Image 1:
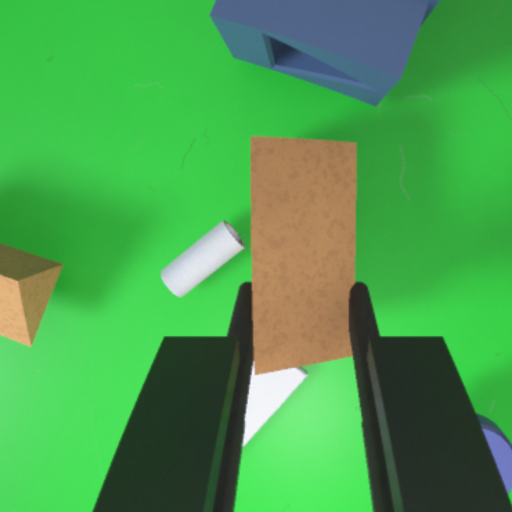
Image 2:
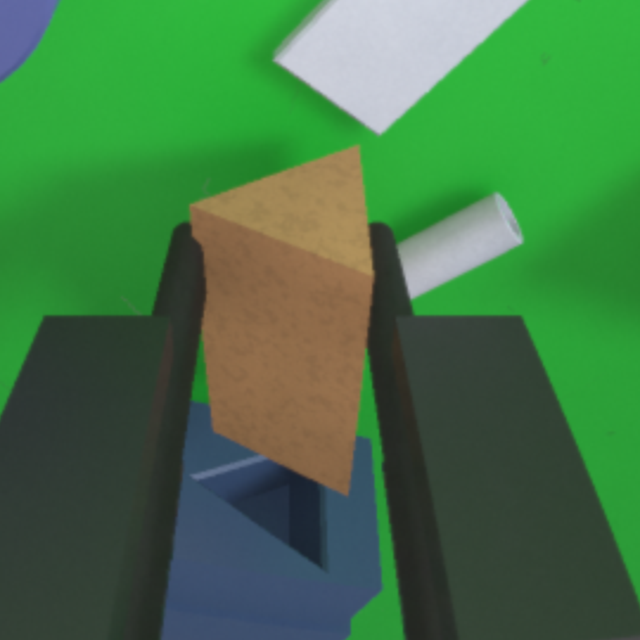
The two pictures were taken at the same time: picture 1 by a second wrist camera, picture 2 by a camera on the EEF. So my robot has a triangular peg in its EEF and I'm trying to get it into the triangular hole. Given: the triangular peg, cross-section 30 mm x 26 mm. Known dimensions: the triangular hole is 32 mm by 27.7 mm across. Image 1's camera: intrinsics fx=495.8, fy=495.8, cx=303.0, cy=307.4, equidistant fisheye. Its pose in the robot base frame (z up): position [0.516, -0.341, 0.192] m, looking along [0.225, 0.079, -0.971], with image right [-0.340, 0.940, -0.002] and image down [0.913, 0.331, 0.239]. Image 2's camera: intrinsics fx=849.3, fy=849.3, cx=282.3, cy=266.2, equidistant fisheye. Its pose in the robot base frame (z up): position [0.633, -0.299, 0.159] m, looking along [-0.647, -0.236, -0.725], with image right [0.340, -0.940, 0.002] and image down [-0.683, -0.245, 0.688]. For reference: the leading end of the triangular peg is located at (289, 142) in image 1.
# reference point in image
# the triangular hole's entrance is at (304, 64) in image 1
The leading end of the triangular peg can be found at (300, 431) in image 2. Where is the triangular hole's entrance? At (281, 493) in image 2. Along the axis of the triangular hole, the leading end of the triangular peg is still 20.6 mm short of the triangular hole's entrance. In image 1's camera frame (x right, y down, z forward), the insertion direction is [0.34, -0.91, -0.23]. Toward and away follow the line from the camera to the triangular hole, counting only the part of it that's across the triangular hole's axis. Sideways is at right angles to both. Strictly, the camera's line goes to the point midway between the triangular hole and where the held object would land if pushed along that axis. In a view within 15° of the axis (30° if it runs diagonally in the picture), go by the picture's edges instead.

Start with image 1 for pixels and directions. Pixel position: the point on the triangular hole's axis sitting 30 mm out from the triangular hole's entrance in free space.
(264, 171)

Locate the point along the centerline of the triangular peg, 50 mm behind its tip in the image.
(290, 328)

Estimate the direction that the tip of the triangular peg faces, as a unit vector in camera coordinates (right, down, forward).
[0.00, -0.97, -0.23]

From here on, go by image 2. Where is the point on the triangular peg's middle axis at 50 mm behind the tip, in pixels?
(305, 244)

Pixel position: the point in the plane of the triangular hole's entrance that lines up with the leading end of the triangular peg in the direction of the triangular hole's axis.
(266, 483)

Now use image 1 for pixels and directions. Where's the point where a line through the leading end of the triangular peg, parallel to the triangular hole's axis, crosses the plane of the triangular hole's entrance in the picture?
(316, 70)

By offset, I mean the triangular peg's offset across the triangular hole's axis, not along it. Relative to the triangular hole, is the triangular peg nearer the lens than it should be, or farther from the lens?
Farther

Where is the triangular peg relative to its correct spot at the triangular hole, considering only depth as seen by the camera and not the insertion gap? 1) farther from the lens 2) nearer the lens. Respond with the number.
1

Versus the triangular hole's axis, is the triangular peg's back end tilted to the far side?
no

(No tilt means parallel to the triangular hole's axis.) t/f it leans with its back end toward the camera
true

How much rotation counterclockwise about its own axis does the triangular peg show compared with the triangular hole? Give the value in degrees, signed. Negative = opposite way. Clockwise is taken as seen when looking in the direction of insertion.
0

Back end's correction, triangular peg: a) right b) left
b

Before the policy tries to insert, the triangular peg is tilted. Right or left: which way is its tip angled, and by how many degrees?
Left, 20 degrees

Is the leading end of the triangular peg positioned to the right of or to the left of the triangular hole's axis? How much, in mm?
right, 4 mm

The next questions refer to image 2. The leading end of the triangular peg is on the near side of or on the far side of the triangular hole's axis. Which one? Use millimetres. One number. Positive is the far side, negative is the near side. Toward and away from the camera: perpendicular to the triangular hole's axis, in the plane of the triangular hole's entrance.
0
